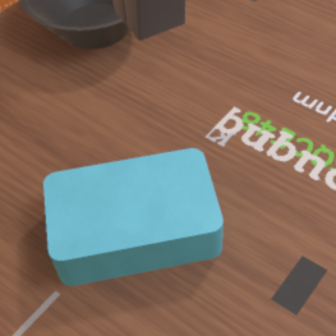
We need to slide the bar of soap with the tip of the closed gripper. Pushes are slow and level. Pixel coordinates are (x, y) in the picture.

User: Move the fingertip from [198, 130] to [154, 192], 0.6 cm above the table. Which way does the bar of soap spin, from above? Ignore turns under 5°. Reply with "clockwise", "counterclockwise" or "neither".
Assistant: clockwise
